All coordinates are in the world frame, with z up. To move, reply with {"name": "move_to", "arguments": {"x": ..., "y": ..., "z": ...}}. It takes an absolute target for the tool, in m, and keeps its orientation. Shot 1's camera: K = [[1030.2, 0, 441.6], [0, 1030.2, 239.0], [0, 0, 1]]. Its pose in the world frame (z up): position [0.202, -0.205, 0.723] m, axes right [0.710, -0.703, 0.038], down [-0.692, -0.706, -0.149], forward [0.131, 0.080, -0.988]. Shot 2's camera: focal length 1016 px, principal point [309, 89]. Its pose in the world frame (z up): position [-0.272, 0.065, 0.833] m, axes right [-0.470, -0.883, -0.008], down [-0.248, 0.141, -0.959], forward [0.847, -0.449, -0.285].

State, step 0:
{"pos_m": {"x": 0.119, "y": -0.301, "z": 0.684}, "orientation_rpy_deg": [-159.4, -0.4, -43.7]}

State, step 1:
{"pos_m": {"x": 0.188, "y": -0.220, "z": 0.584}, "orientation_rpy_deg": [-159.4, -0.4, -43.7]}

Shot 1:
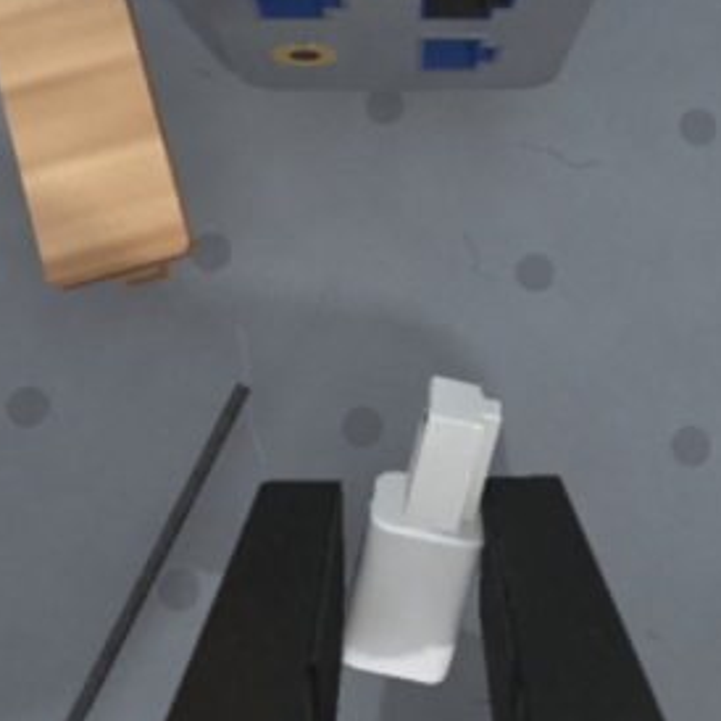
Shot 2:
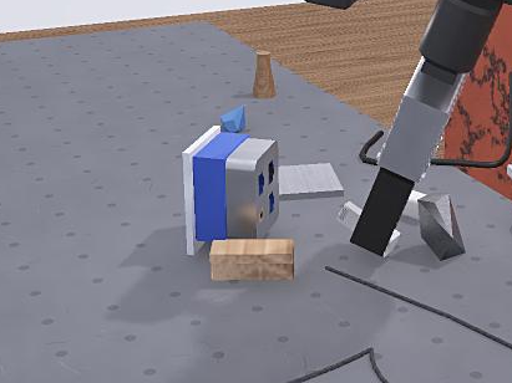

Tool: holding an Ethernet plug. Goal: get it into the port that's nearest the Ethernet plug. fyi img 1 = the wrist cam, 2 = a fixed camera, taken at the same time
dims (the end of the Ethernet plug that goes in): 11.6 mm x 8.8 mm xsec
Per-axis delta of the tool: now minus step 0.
{"x": 0.069, "y": 0.081, "z": -0.100}
